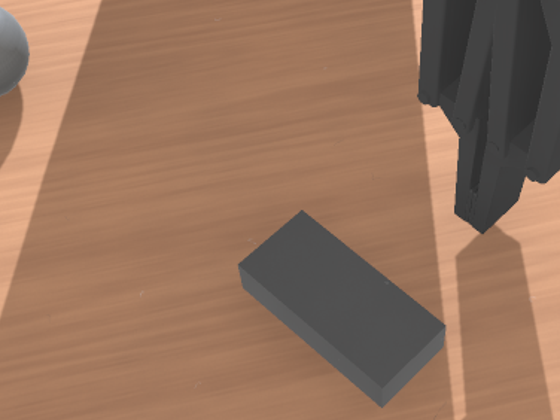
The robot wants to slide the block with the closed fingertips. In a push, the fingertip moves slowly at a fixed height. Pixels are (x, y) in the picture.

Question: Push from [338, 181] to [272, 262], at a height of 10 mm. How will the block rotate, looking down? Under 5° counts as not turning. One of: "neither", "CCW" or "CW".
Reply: CCW

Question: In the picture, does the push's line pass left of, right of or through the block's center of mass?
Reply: Left of it

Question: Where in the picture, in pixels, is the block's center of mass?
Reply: [340, 306]

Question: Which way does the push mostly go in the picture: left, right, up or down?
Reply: down
